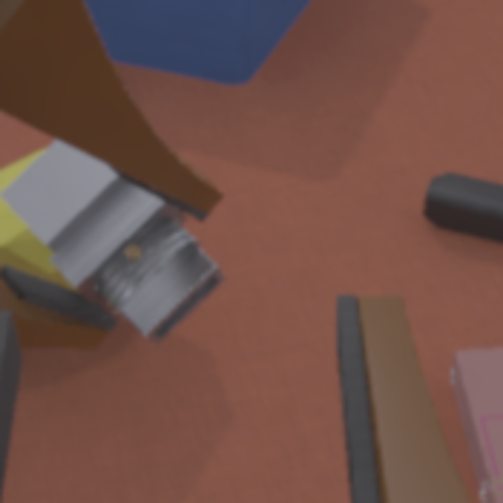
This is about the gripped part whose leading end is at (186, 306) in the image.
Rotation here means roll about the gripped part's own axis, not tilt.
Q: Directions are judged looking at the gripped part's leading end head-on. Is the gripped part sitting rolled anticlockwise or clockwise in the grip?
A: clockwise
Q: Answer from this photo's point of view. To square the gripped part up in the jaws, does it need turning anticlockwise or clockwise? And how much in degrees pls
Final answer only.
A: 13 deg anticlockwise
